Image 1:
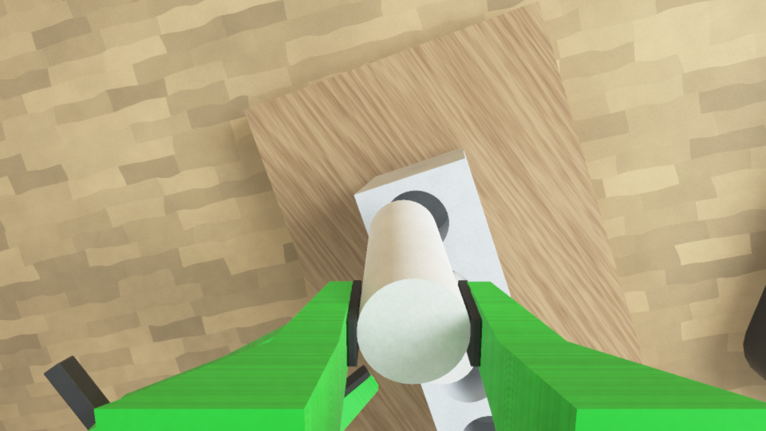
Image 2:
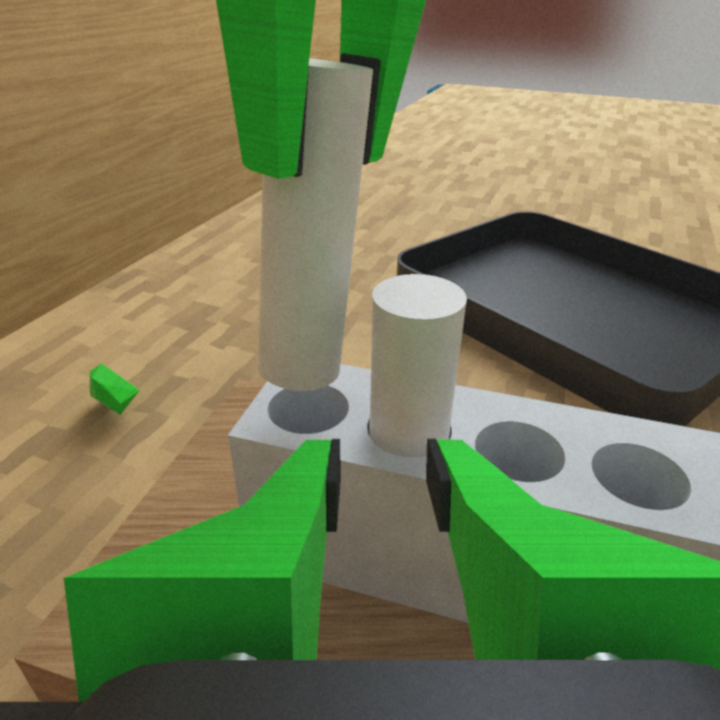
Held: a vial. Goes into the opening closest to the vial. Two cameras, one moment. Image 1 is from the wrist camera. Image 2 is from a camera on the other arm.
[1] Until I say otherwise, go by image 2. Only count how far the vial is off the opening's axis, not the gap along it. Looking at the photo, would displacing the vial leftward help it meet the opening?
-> No
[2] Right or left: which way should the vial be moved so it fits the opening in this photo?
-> right
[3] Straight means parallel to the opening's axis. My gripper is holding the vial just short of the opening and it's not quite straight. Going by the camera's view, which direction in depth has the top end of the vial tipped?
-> Away from the camera
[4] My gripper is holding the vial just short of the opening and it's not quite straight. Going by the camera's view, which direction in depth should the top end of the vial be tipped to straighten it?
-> Toward the camera
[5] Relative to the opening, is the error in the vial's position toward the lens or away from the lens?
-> Toward the lens
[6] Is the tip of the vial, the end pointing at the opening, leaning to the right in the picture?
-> No
